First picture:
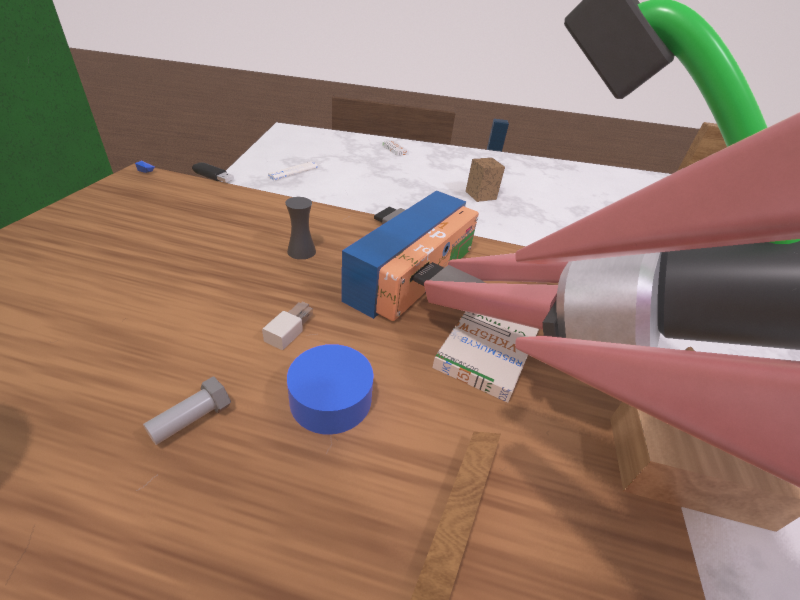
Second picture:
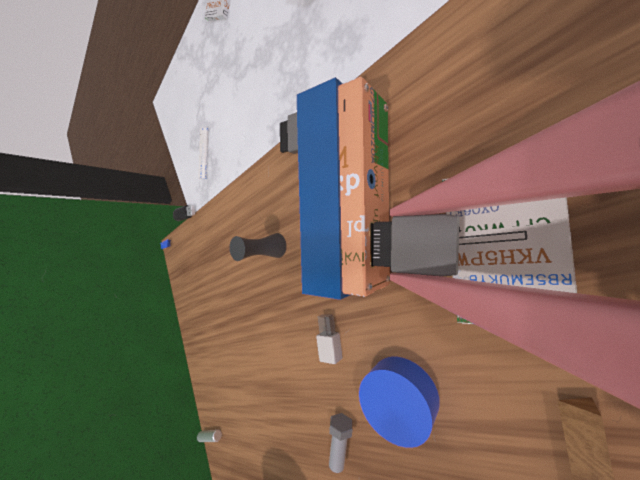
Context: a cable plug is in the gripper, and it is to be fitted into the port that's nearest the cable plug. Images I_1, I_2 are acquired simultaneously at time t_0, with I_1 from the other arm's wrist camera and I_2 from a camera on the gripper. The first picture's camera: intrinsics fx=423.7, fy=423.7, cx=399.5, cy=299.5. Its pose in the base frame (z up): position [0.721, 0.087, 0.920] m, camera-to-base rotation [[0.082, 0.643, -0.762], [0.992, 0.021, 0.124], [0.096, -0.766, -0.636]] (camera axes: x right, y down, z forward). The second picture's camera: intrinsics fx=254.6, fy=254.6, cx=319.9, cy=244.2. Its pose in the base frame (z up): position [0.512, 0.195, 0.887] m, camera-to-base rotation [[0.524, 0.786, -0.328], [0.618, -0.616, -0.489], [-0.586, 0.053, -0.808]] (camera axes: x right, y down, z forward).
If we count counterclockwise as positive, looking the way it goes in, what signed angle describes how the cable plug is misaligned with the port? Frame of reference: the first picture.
-3°
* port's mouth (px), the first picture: (419, 271)
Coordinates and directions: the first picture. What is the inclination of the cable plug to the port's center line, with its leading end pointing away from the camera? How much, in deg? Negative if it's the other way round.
0
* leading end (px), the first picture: (423, 271)
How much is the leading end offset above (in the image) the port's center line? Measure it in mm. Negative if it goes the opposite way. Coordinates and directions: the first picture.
+1.3
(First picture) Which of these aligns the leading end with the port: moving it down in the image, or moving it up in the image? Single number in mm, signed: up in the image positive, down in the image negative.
-1.3
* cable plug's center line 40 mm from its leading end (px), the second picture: (449, 245)
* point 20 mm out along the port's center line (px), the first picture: (444, 282)
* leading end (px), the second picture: (374, 243)
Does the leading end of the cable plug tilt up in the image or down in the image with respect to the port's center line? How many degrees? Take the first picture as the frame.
up, 1°
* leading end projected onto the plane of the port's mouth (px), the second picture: (371, 243)
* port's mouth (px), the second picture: (372, 244)
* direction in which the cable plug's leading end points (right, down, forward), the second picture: [-0.82, -0.02, 0.58]
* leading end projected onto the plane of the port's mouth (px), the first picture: (420, 270)
